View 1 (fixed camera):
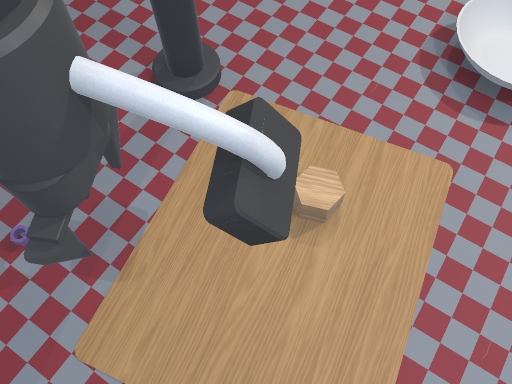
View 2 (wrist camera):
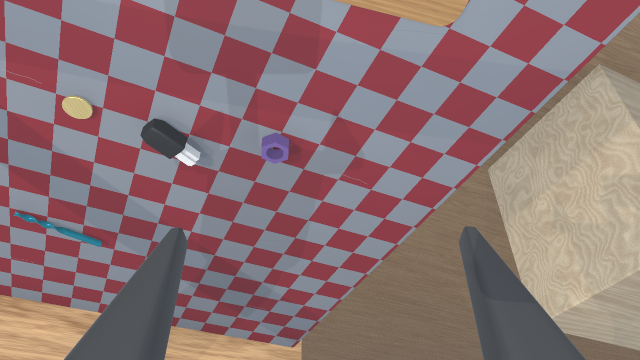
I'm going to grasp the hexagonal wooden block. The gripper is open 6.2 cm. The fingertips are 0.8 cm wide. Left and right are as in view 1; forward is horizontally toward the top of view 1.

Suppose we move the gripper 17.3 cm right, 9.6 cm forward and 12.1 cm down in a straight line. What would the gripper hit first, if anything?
Nothing
